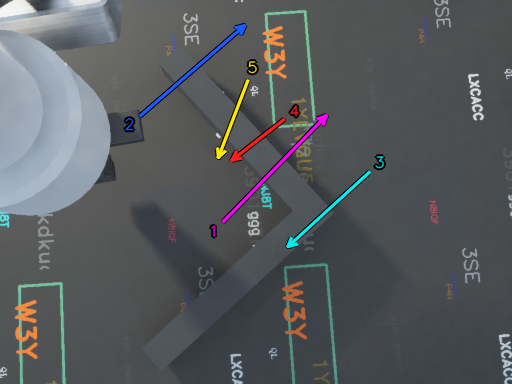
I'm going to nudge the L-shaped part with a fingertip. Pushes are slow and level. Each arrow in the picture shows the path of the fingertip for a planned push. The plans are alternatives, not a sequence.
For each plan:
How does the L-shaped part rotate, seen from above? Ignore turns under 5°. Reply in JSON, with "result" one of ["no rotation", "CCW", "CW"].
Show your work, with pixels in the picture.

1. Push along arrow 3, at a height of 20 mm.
Center of mass: [238, 207]
Path: [369, 172] to [288, 246]
Looking along the push, its line passes 41 mm left of the center of mass.
Pushing on the left turns it clockwise.
Answer: {"result": "CW"}

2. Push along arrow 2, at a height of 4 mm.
Center of mass: [238, 207]
Path: [140, 115] to [244, 25]
Looking along the push, its line passes 94 mm left of the center of mass.
Pushing on the left turns it clockwise.
Answer: {"result": "CW"}
